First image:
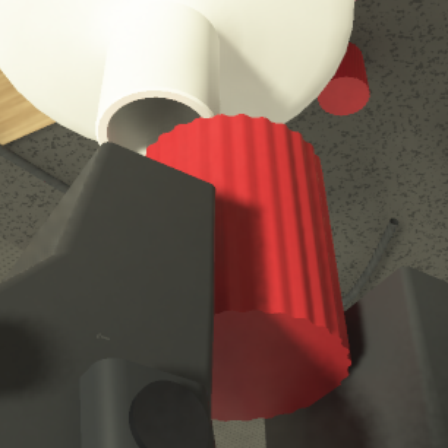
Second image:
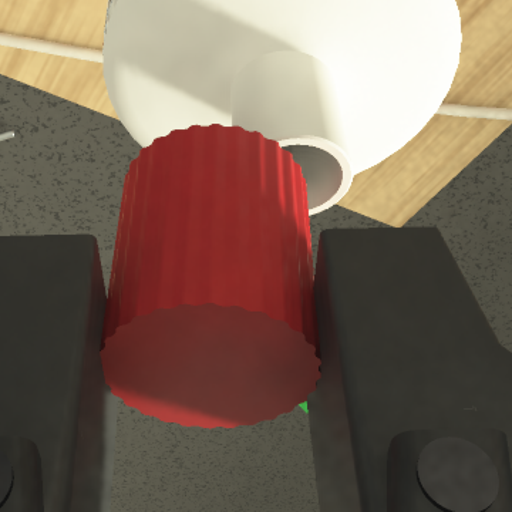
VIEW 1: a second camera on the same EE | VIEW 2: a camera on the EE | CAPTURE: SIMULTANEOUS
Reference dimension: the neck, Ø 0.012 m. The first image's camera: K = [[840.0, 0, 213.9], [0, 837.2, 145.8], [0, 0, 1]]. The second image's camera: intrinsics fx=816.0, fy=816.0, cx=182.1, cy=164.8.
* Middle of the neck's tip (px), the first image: x=157, y=135
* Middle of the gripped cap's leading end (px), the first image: x=229, y=180
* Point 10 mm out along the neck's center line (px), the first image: x=151, y=214
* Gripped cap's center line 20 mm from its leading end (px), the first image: x=238, y=363
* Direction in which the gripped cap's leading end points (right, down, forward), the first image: [-0.03, -0.73, 0.69]
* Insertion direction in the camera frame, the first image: [0.00, -0.70, 0.72]
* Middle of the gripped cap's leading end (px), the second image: x=214, y=193
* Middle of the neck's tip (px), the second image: x=294, y=180
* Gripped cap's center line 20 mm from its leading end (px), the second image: x=209, y=364
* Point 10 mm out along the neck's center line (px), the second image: x=304, y=256
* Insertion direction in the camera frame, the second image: [0.00, -0.70, 0.72]
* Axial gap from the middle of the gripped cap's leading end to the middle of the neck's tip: 1.7 mm
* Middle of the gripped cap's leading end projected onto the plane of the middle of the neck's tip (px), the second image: x=214, y=180
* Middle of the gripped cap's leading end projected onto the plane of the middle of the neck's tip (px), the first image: x=228, y=167
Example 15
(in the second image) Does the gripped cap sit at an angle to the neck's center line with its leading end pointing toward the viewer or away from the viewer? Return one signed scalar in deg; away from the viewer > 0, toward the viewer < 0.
1
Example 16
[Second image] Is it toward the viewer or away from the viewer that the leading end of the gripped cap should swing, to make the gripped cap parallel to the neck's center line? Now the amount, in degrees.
Toward, 1 deg
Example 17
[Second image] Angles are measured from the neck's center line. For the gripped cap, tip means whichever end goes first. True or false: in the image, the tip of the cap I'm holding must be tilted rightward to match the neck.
False
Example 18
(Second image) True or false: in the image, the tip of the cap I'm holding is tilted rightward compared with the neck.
True
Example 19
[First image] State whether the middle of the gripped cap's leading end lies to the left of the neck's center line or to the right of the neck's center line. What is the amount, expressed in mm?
Right, 7.1 mm
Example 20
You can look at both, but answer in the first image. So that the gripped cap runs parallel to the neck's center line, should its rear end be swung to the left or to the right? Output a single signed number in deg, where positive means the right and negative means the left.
-2
